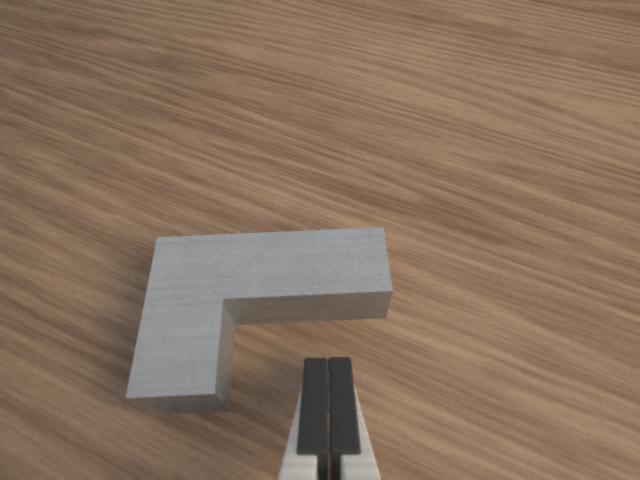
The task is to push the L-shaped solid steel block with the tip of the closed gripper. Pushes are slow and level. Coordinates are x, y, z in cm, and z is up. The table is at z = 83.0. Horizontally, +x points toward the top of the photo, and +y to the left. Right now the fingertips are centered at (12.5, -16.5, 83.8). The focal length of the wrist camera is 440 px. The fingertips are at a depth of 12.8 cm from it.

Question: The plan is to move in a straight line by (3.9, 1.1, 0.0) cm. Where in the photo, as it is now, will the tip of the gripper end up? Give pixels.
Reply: (295, 261)

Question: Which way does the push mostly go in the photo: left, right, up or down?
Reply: up

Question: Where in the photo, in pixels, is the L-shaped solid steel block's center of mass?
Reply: (251, 298)

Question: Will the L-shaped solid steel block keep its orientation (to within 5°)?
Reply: No

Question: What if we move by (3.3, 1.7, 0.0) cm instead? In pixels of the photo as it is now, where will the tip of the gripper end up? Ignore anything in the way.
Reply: (275, 276)
